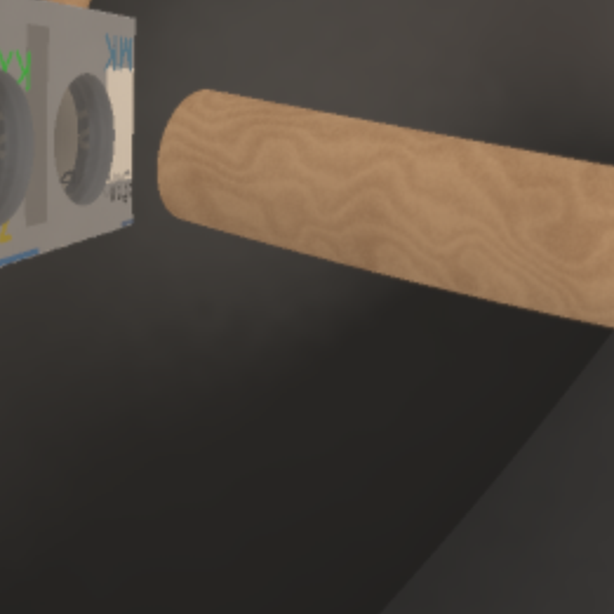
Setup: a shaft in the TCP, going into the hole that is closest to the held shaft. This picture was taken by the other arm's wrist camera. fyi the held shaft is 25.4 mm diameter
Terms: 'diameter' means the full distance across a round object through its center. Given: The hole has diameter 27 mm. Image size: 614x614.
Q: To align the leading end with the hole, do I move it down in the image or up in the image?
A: Up

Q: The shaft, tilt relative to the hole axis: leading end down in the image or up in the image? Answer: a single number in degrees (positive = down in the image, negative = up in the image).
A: -9

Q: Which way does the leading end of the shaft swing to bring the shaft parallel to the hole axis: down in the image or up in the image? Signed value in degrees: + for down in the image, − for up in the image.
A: 9

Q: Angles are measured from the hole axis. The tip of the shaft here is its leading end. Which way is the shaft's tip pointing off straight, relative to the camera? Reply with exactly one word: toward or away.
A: away

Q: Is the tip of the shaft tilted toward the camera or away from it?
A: away

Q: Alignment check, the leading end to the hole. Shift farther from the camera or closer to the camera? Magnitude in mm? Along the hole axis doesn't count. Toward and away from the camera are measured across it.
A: 2.8 mm farther

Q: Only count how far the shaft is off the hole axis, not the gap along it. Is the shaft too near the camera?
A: Yes
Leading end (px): (198, 155)
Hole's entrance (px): (86, 139)
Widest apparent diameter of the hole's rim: 132 px
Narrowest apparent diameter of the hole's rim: 60 px
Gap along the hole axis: 26.0 mm
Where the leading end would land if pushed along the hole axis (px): (79, 149)
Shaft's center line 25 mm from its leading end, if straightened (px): (324, 160)
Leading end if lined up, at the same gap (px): (203, 144)
